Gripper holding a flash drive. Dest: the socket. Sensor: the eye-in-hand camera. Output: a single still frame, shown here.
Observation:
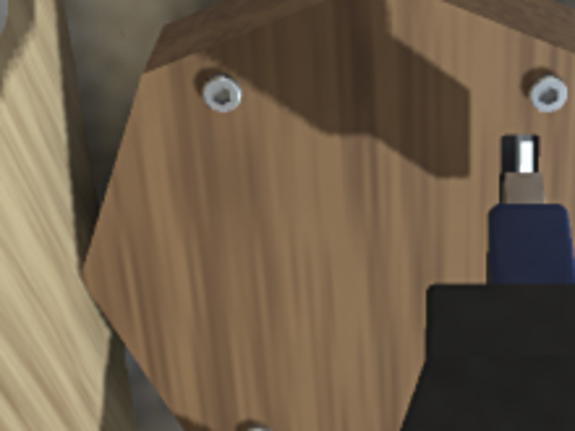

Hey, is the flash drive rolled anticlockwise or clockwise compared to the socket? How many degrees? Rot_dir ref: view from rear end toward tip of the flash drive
0°
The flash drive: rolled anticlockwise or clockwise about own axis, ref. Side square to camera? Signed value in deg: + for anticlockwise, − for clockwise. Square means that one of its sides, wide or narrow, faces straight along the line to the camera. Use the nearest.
-6
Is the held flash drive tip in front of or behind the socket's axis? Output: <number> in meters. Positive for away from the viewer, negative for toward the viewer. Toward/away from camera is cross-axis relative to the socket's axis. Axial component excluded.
0.0001
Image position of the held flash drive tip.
[521, 215]
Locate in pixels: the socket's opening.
[518, 179]
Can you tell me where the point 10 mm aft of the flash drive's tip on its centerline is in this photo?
[524, 259]
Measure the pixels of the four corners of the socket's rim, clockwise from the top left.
[500, 135], [540, 135], [536, 221], [498, 221]
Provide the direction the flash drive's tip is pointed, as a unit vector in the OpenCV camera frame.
[0.00, -0.59, 0.81]
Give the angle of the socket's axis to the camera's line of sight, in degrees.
29
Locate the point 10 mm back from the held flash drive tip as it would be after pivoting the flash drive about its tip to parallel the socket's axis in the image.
[525, 259]
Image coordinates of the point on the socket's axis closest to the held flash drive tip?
[521, 214]
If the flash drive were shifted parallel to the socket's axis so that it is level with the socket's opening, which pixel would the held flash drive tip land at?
[518, 180]
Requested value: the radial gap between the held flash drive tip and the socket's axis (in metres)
0.0001
